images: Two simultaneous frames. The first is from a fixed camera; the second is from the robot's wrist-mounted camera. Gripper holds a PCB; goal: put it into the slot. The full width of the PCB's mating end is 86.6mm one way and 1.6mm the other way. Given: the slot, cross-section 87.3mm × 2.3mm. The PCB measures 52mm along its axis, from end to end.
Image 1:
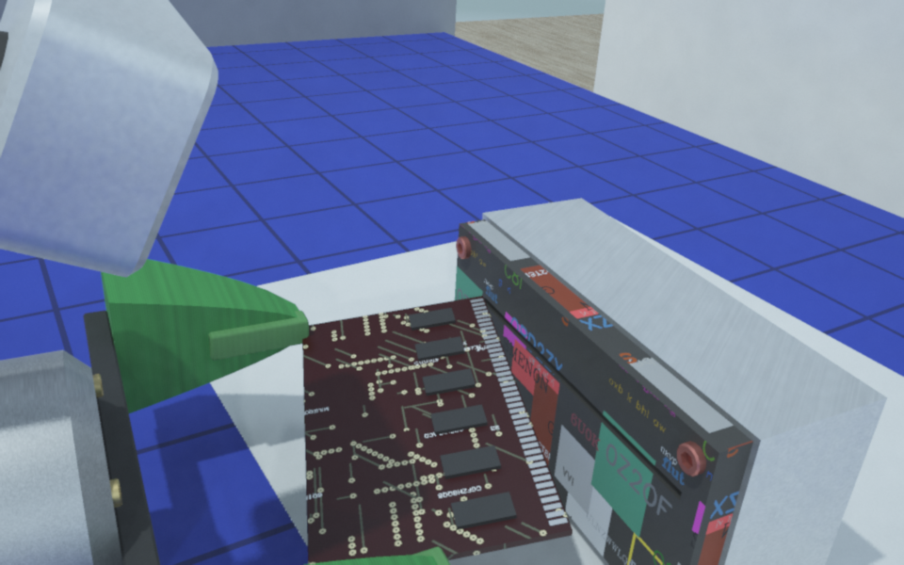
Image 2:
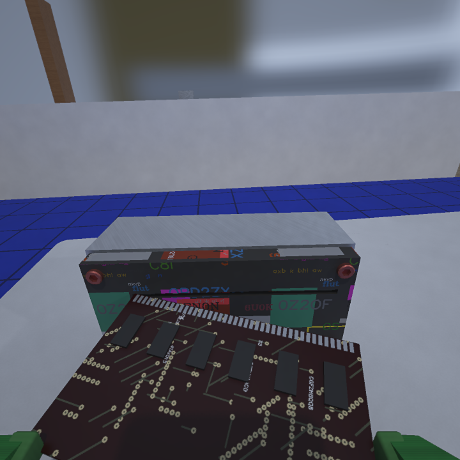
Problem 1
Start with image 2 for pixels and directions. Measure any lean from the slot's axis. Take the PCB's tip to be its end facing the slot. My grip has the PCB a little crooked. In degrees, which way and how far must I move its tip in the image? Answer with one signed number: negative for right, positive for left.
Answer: 16°
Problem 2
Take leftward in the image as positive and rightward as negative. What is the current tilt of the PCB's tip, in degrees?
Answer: -16°
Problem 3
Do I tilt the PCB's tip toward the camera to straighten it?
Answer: No.
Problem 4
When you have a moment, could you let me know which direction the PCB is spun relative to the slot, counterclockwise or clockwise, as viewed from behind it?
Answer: Clockwise
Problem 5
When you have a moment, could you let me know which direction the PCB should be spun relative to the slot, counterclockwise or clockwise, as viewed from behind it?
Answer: Counterclockwise
